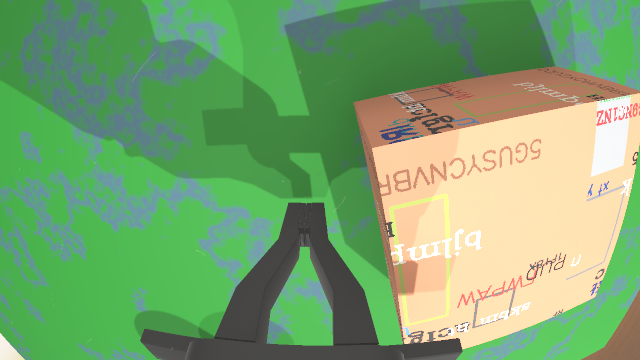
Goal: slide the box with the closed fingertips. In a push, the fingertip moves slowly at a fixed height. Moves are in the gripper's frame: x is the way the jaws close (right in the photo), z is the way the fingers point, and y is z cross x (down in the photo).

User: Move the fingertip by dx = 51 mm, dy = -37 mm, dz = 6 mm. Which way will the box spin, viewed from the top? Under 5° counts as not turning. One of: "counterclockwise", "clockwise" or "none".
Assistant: clockwise

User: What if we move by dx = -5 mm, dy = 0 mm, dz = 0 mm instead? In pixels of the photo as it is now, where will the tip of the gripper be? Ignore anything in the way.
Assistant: (297, 212)

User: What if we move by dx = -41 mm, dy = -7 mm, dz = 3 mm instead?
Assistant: (226, 198)
